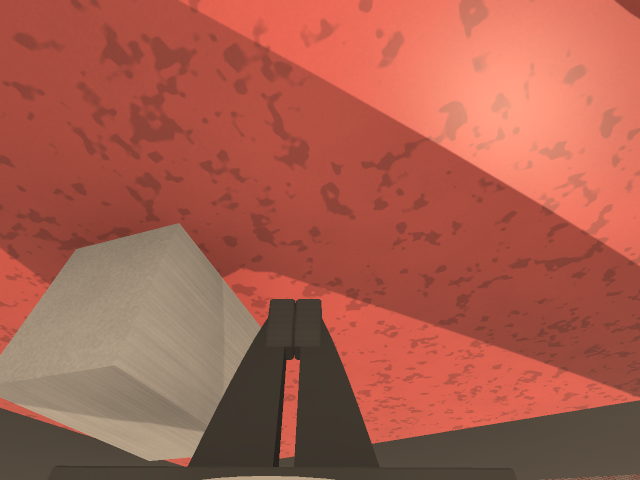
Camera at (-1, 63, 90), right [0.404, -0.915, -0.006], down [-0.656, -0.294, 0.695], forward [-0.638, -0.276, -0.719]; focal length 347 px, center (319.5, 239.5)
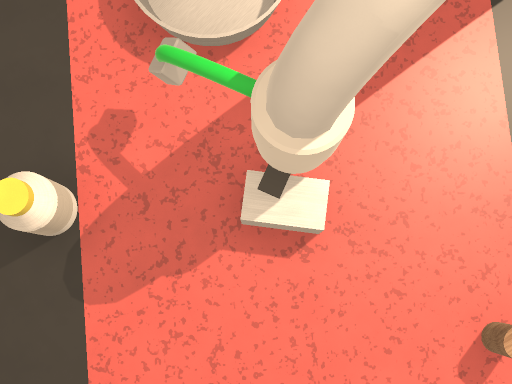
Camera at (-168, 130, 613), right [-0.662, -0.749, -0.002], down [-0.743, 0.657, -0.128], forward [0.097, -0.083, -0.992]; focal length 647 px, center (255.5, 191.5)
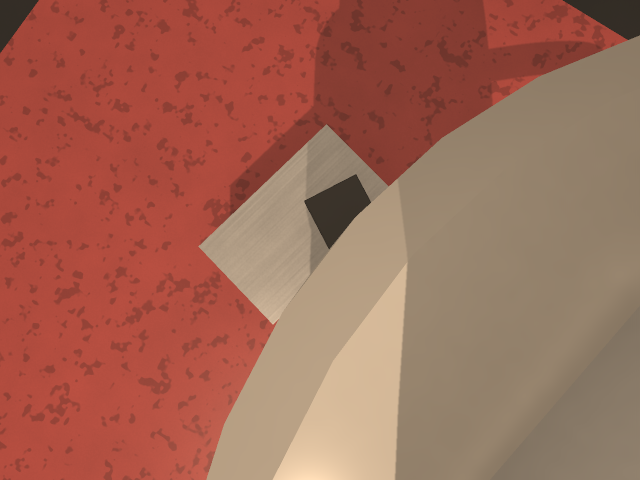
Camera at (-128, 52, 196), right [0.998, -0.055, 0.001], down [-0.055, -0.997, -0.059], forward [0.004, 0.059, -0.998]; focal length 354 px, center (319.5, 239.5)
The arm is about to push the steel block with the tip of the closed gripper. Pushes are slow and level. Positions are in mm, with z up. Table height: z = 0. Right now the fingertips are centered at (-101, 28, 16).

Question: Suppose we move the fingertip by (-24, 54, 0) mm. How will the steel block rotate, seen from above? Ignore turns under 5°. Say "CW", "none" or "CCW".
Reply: CCW

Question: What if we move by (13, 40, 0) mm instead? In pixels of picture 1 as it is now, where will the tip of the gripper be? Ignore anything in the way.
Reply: (190, 252)

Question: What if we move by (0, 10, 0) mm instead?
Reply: (271, 299)

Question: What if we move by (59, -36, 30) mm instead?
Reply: (534, 315)

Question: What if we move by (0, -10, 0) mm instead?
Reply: (321, 312)

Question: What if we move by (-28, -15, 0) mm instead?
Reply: (305, 349)

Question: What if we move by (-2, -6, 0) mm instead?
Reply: (308, 313)
